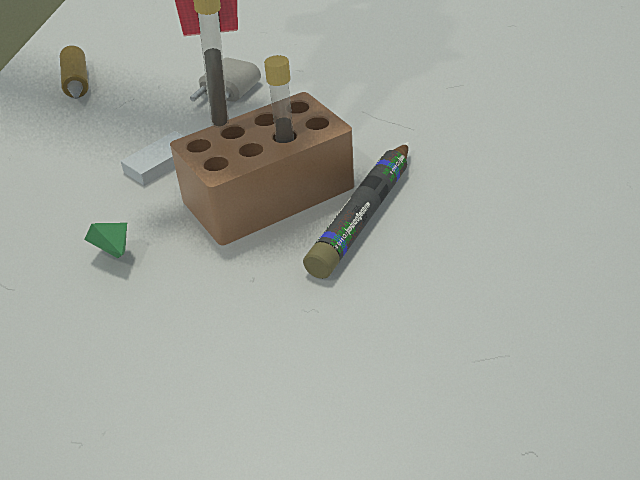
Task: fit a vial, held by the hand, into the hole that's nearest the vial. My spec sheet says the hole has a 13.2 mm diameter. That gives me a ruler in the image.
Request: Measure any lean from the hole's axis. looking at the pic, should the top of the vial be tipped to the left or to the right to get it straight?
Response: left

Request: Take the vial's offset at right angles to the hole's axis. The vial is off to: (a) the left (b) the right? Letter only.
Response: a

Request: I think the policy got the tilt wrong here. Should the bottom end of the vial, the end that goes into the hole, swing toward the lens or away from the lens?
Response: toward

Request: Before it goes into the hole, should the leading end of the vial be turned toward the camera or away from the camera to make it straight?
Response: toward
